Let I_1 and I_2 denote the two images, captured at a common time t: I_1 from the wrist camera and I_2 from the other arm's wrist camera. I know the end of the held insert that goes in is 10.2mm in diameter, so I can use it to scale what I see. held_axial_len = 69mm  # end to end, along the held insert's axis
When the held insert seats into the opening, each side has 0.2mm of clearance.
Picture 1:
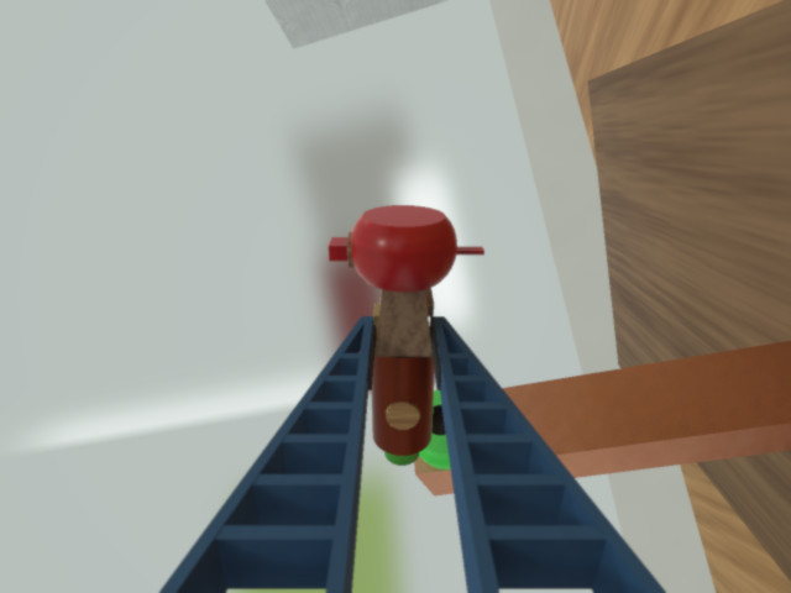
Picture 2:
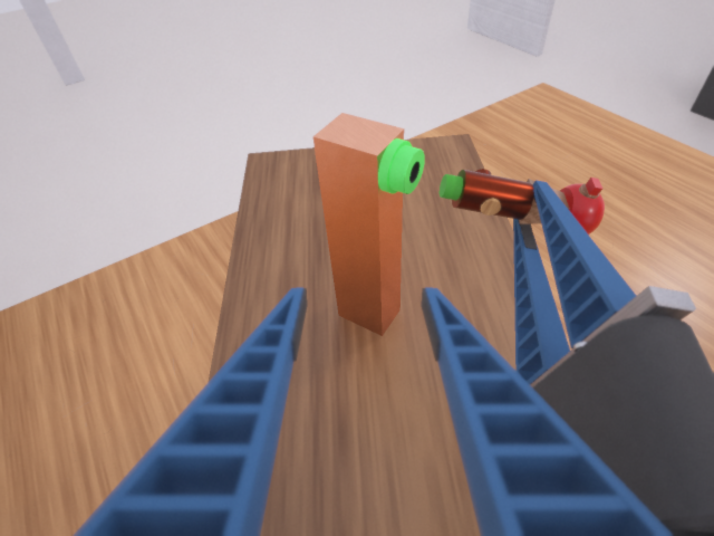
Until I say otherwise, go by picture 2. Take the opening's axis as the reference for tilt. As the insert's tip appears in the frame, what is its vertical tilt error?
Tip tilted down

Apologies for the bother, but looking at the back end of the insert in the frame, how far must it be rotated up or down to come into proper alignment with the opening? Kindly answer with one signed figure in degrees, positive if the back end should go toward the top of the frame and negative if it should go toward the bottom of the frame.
-6°

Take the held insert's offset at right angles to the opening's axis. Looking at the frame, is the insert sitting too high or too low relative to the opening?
Too low

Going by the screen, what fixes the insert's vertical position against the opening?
Bring it higher

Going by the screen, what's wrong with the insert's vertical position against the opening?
It's low

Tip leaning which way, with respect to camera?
Toward the camera.

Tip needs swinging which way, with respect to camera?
Away from the camera.

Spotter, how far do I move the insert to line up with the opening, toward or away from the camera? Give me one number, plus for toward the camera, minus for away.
-18 mm

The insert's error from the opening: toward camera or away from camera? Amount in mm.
Toward camera, 18 mm.

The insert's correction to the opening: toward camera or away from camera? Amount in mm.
Away from camera, 18 mm.
